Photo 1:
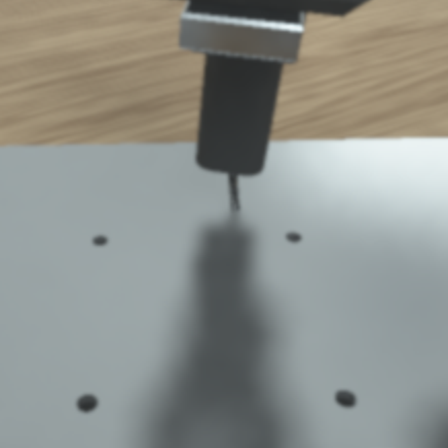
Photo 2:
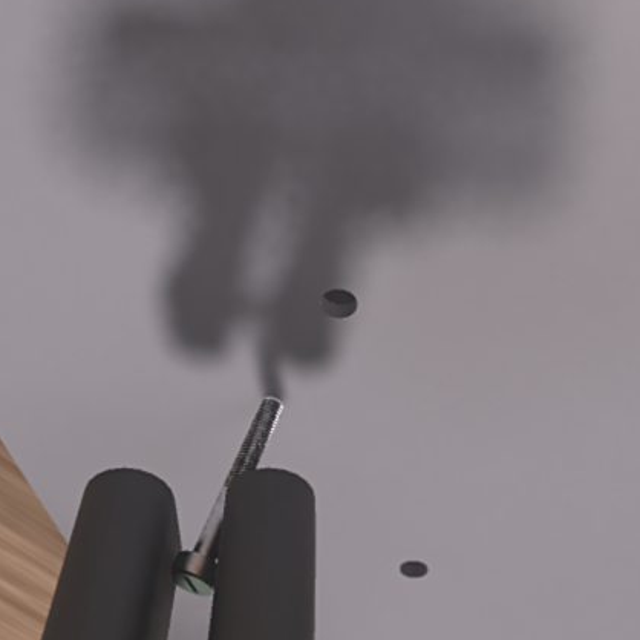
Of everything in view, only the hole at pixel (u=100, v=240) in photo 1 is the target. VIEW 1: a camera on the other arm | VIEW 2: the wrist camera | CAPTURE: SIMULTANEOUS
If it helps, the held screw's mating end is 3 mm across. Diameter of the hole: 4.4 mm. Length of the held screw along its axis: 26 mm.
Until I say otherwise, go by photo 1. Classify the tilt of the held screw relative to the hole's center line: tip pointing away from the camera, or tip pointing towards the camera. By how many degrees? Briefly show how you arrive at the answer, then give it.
Tip at (235, 210)
10 mm back along its center line: (232, 177)
If it were straight, that would be at (238, 181)
The difference has a component of 5.5 px away from the camera
At about 2.0 px/mm, that's 5.5 / 2.0 = 2.8 mm
Its rear end leans asin(2.8 / 10) = 16° that way, so its tip points towards the camera
=> Towards, 16°
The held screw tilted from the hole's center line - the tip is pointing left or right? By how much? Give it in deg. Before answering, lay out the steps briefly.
Tip at (235, 210)
10 mm back along its center line: (232, 177)
If it were straight, that would be at (238, 181)
The difference has a component of 4.5 px left
At about 3.63 px/mm, that's 4.5 / 3.63 = 1.2 mm
Its rear end leans asin(1.2 / 10) = 7° that way, so its tip points right
=> Right, 7°
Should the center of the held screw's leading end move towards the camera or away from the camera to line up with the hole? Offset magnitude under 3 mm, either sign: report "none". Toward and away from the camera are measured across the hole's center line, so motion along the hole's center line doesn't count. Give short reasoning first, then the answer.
Photo 1: tip at (235, 210), hole at (100, 240)
Photo 2: tip at (273, 403), hole at (413, 569)
Let g be the gap along the axis, d the offset away from photo 1's camera, and s the offset to the right in photo 1
s ≈ 37.4 mm
In photo 1 it looks 5.4 mm out along the axis: 0.78 g + 0.62 d - 0.09 s = 5.4
In photo 2 it looks -18.1 mm across the axis (right is positive): -0.99 d - 0.12 s = -18.1
Solving: g = 0.3 mm, d = 13.7 mm
=> Towards
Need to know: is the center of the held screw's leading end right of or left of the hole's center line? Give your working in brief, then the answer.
Tip at (235, 210), hole at (100, 240)
Gap along the axis ≈ 0.6 mm
Pushed straight in, it lands at (235, 212)
Its miss has a component of 134.8 px right
Scale that way ≈ 3.6 px/mm
Offset = 134.8 / 3.6 = 37.4 mm
=> Right
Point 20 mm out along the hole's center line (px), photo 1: (95, 178)
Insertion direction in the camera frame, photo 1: [0.02, 0.79, 0.62]
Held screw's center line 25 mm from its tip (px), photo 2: (193, 579)
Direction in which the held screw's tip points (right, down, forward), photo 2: [0.32, -0.72, 0.62]
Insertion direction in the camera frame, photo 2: [0.08, -0.62, 0.78]
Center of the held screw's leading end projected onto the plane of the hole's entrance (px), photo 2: (274, 400)
